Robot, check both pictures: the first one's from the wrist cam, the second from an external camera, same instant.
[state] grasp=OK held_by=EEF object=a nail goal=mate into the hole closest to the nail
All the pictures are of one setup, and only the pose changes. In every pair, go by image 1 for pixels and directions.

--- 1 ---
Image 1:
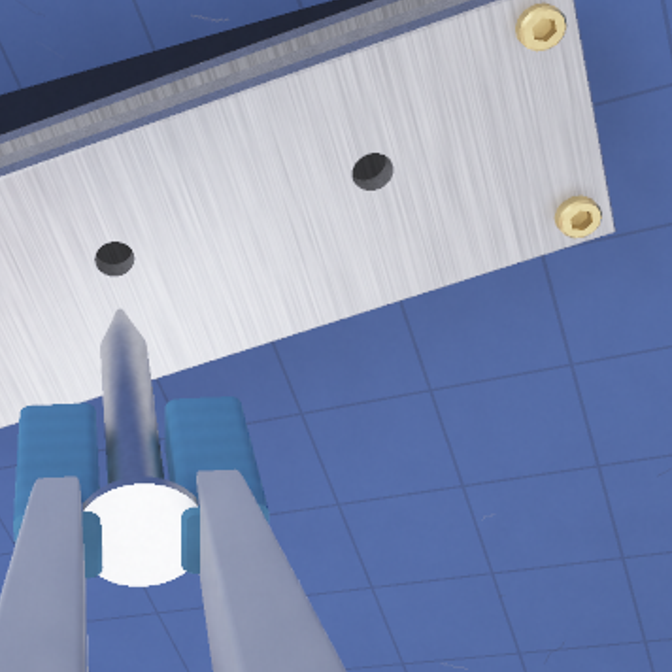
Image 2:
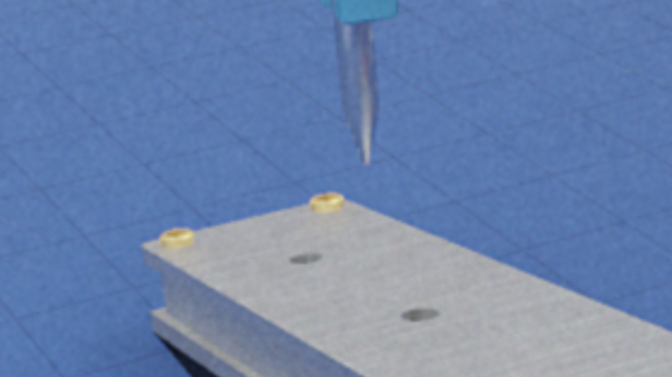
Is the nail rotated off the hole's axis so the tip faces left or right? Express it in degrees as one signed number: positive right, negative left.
0

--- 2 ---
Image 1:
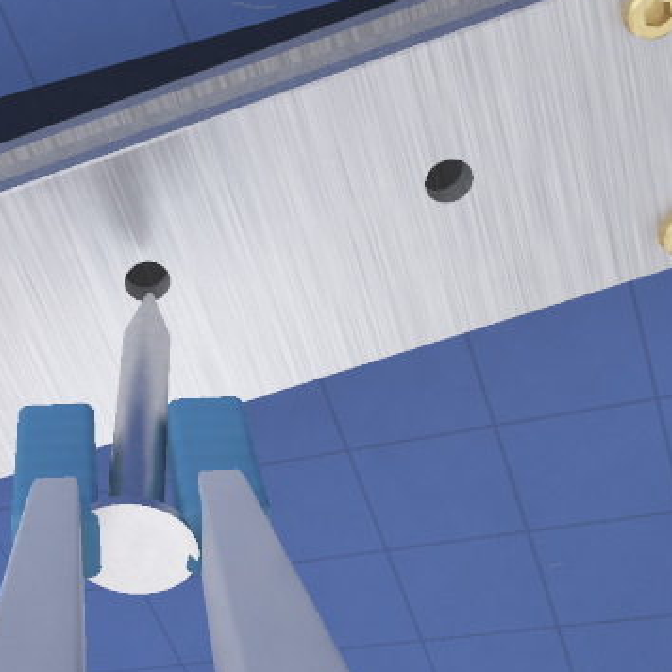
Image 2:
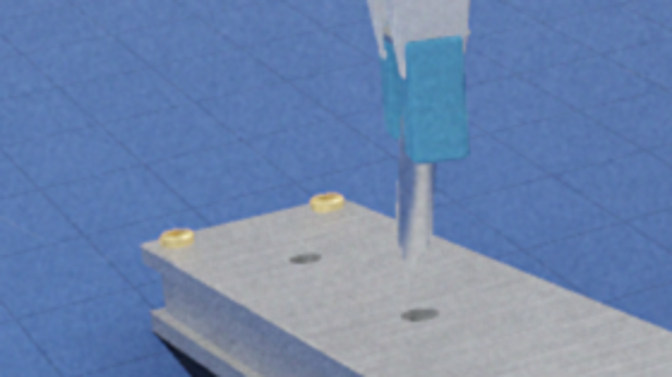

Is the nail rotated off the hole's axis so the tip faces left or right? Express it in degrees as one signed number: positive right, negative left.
8

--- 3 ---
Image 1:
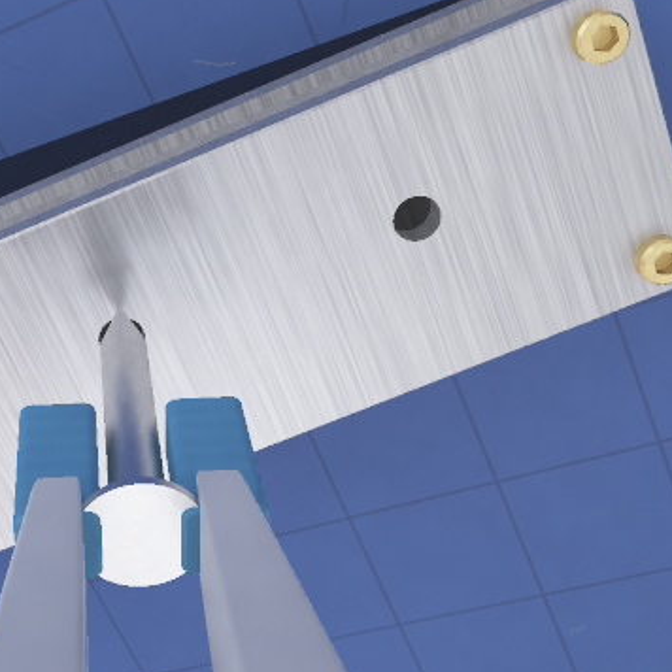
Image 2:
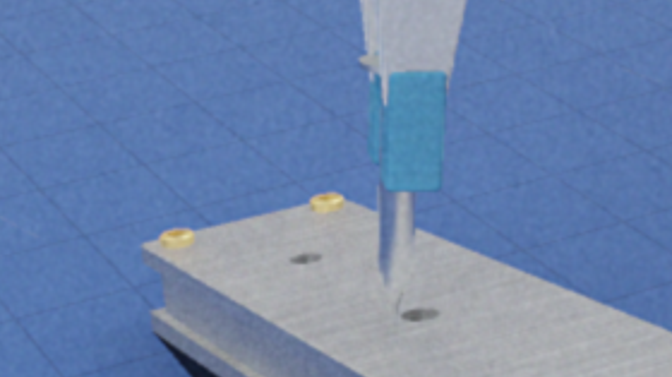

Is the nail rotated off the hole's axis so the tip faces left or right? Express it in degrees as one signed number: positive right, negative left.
2

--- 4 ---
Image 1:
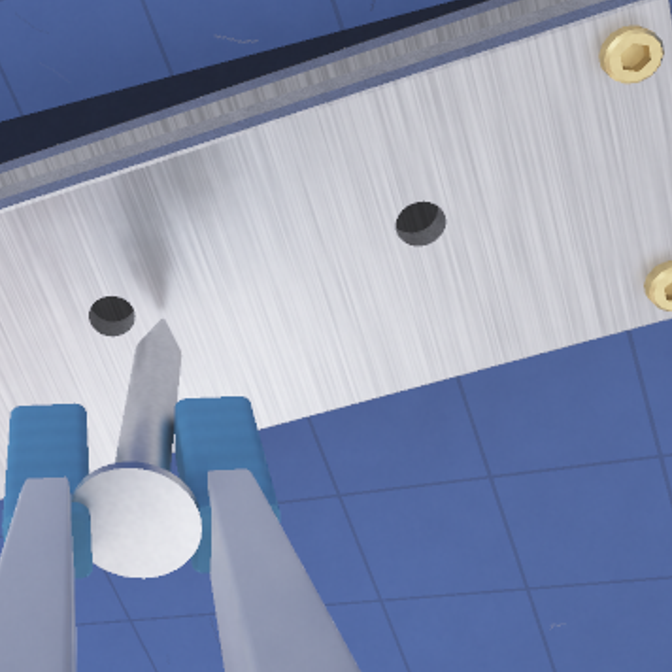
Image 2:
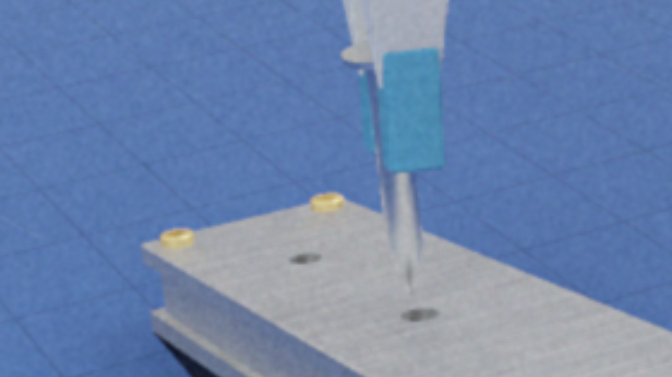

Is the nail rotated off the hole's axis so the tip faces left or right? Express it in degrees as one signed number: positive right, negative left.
5

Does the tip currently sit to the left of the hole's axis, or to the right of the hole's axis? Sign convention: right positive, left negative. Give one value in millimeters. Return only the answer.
7

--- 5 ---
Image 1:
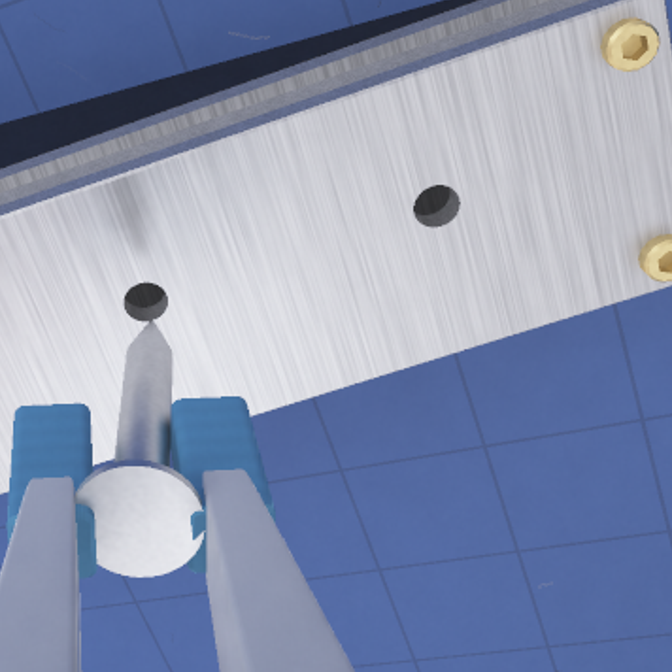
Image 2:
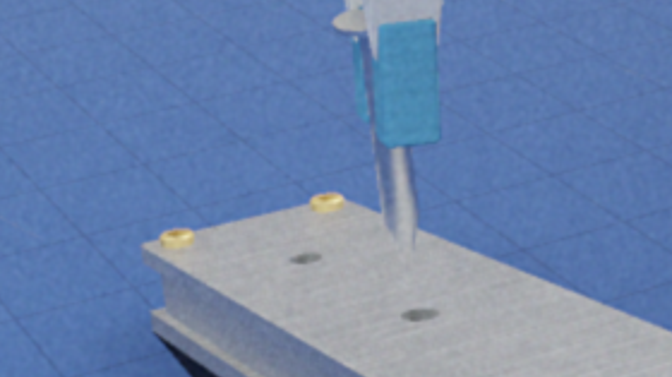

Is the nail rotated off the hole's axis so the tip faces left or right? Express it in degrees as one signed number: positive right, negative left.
6

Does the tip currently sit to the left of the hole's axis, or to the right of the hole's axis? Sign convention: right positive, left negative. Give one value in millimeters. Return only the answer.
0

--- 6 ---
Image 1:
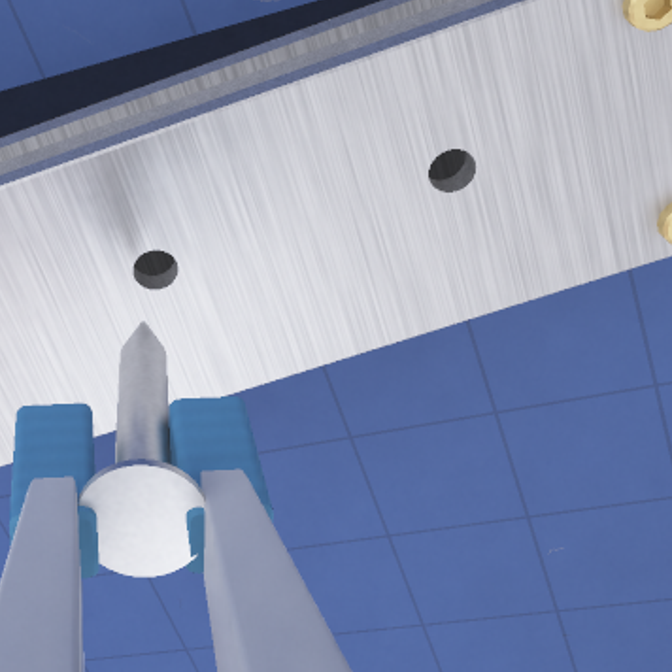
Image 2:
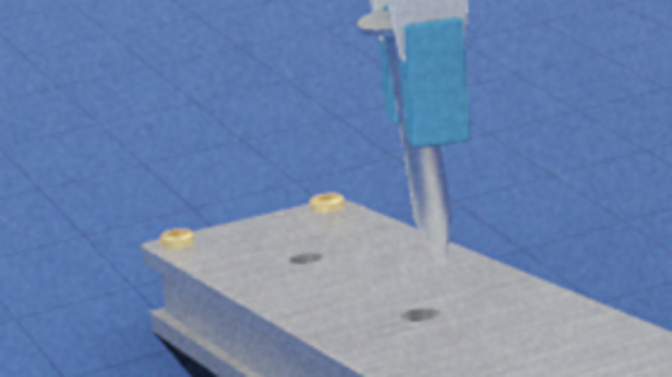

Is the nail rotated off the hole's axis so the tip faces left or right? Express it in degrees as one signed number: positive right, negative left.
3

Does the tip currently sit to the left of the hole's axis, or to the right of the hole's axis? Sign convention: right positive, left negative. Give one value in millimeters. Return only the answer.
-3
